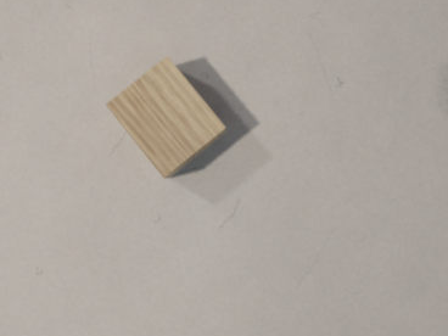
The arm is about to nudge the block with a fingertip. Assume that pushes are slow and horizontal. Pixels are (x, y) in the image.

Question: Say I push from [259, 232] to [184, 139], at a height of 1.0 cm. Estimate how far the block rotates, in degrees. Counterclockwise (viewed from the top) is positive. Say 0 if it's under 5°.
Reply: 0
